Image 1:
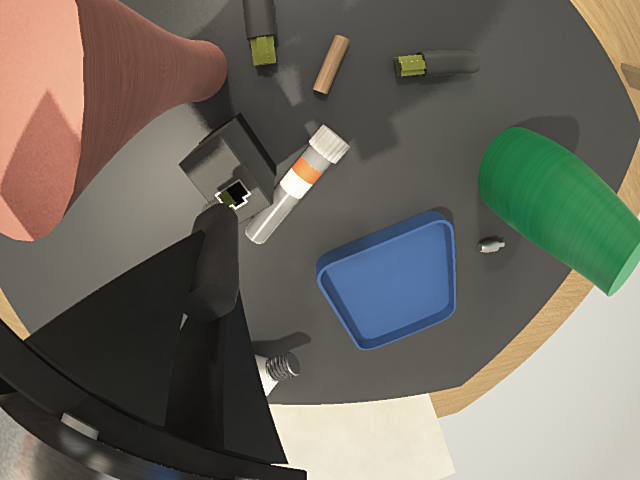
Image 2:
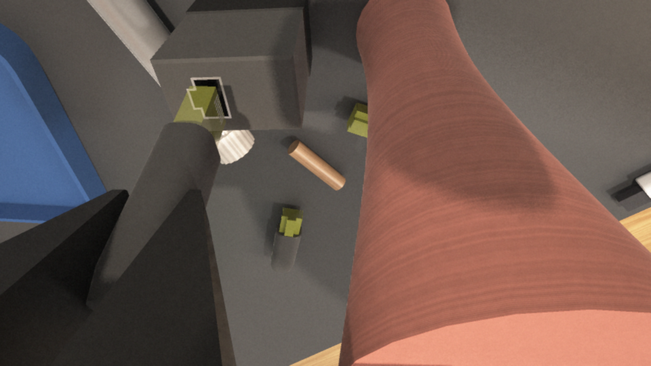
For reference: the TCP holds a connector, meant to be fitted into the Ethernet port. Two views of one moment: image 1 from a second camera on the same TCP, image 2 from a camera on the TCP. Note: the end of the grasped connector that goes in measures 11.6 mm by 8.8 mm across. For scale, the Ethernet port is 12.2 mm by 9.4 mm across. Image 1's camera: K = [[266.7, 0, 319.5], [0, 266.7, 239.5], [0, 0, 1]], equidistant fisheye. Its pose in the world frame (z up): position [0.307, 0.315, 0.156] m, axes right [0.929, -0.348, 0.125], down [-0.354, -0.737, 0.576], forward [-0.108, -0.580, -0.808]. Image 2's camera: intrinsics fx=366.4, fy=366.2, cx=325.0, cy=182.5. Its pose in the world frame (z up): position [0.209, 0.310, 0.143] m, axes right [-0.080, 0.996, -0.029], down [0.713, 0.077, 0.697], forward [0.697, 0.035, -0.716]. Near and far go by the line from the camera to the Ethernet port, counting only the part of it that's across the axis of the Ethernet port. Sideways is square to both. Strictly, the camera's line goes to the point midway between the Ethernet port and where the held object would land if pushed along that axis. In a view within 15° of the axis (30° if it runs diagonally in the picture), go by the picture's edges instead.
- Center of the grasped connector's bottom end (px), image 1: (219, 203)
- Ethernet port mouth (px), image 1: (232, 194)
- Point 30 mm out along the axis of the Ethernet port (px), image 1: (219, 233)
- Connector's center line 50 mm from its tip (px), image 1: (208, 290)
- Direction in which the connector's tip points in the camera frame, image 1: [-0.26, -0.54, 0.80]
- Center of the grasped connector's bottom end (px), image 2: (208, 104)
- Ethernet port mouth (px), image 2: (211, 98)
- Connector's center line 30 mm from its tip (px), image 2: (173, 195)
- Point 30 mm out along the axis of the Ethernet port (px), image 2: (178, 168)
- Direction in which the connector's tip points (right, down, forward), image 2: [0.06, -0.79, 0.62]
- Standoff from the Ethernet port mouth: 9 mm
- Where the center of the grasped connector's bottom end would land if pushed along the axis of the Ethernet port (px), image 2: (216, 87)
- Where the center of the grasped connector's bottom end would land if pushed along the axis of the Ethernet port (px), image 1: (223, 194)

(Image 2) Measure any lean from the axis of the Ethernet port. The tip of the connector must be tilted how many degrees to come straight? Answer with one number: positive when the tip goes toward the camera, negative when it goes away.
-7°

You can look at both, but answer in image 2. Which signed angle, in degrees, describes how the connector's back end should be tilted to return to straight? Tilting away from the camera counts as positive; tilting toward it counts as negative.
-7°

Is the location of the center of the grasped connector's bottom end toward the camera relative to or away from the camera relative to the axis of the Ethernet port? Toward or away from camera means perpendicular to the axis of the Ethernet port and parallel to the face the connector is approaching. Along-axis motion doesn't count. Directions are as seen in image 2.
Toward

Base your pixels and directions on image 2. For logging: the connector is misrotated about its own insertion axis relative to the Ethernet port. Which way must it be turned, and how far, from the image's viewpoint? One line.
counterclockwise 3 degrees

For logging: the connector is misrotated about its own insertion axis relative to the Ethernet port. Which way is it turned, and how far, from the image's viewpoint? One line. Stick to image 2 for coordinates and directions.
clockwise 3 degrees

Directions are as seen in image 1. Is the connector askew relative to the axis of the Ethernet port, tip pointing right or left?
Left

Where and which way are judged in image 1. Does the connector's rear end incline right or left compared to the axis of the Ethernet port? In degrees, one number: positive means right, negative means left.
+6
